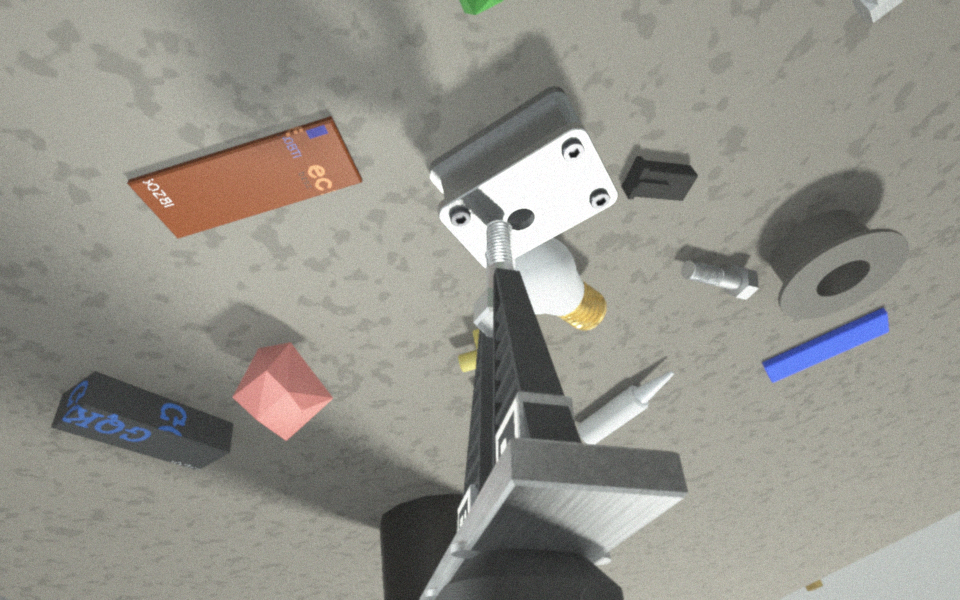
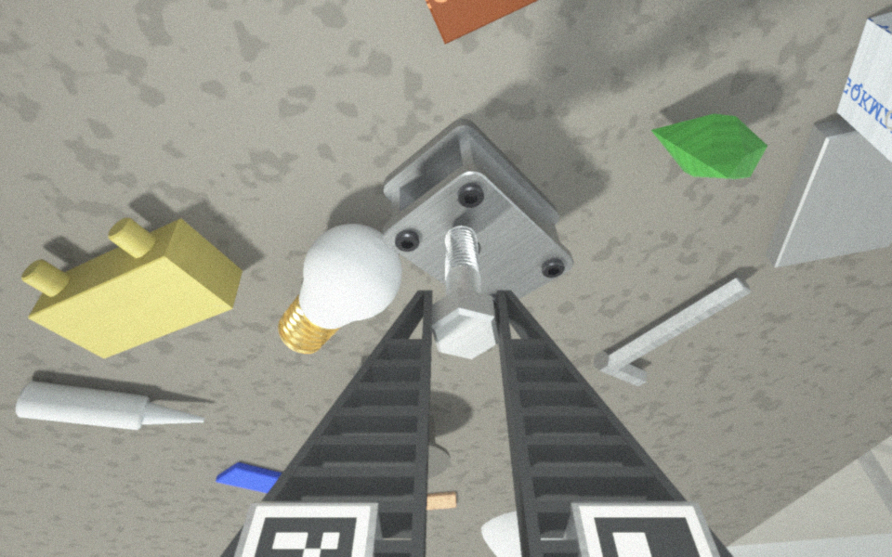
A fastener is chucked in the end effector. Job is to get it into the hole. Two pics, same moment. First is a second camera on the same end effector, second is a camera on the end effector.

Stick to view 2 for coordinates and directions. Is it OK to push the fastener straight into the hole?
No. Tilt the fastener's rear end 3 degrees right and 10 degrees away from the camera, pivoting on its leading end. Shift the fastener 7 mm away from the camera. Then slide it straight in.
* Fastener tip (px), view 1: (498, 229)
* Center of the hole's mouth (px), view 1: (521, 219)
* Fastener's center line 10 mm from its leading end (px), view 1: (499, 254)
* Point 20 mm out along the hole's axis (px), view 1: (538, 267)
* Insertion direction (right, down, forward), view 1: [-0.18, -0.74, 0.64]
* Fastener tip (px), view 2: (461, 238)
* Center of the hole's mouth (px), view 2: (464, 249)
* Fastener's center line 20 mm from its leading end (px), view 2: (463, 290)
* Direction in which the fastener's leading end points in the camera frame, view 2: [0.00, -0.62, 0.78]
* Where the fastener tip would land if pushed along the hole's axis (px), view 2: (460, 229)
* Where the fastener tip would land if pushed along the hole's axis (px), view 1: (496, 222)
